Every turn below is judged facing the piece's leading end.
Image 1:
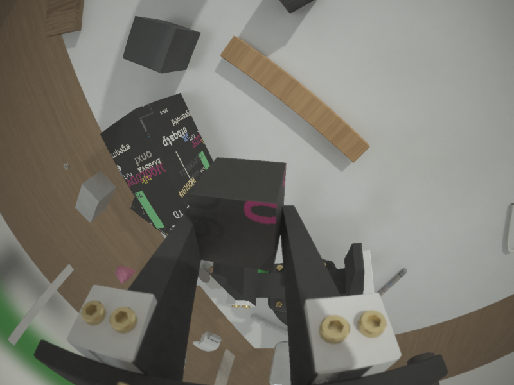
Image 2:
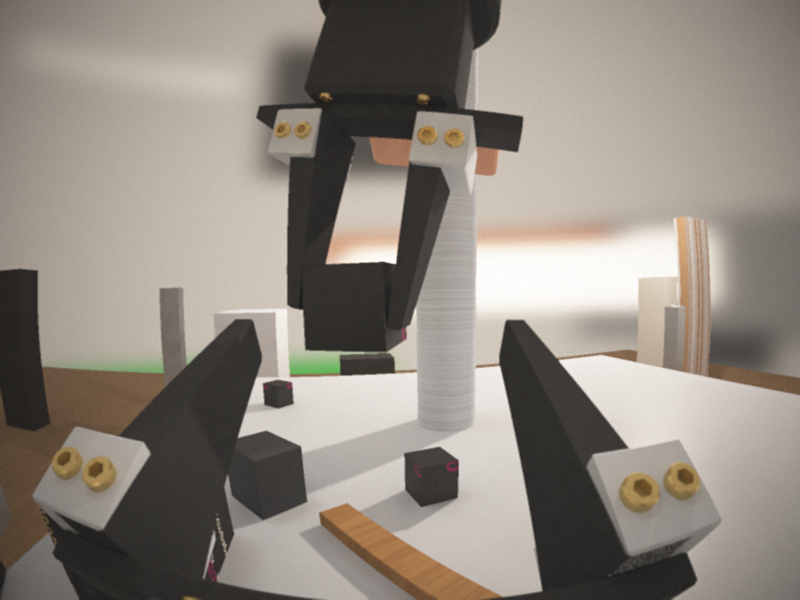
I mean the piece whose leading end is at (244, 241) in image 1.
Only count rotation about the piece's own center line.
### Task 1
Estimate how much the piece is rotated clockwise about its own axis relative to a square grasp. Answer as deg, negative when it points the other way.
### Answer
-11
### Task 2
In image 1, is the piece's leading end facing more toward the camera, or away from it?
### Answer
away
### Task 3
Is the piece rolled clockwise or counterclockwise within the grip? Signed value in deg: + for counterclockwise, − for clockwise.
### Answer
11
